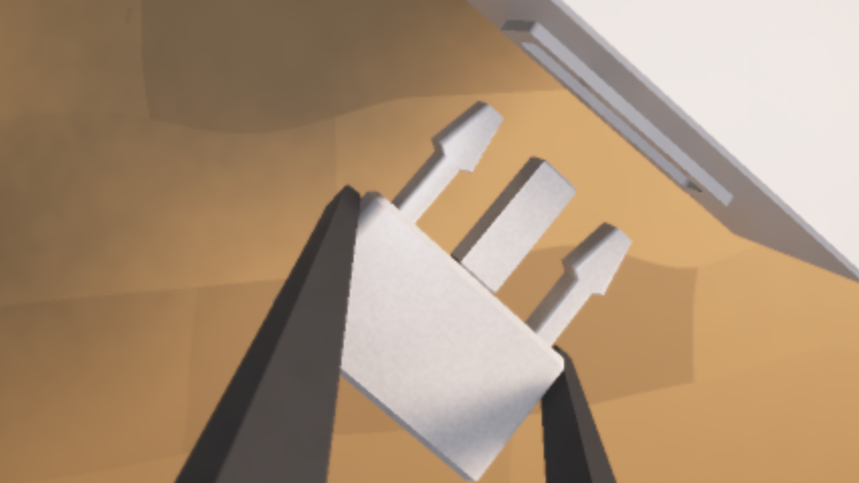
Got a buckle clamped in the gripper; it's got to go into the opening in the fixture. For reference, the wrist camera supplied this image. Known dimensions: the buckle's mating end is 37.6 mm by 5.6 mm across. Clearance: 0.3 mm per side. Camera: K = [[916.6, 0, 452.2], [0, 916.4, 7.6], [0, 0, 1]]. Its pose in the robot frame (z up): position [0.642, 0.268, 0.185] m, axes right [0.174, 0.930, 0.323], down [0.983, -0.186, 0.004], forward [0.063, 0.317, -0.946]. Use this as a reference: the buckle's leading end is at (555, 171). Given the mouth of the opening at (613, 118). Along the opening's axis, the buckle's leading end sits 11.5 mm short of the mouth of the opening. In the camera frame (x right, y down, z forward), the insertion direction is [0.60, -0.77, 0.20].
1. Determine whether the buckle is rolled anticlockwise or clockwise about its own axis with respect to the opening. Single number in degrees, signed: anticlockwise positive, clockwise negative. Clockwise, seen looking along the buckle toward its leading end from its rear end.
3

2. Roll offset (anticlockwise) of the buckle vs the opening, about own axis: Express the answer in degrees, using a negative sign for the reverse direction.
3

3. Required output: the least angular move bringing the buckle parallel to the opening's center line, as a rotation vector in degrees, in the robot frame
[0, 0, 4]

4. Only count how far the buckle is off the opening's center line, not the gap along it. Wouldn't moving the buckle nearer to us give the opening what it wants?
Yes

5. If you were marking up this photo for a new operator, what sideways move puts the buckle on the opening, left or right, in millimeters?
Right, 2.6 mm

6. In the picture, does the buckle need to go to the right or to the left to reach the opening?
It needs to go to the right.

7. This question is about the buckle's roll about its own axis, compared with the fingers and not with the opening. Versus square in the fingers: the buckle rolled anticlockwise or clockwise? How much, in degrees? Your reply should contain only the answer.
0 deg

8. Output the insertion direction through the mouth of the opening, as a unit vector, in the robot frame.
[-0.64, 0.77, 0.00]

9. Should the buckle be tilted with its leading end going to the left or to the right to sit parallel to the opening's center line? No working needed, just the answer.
Left

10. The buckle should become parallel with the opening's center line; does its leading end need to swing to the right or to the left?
Left
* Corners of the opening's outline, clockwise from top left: (519, 42), (535, 43), (705, 193), (683, 186)
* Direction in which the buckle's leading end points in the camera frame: [0.65, -0.73, 0.22]
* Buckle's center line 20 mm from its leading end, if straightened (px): (481, 275)
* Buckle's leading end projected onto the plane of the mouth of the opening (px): (596, 115)
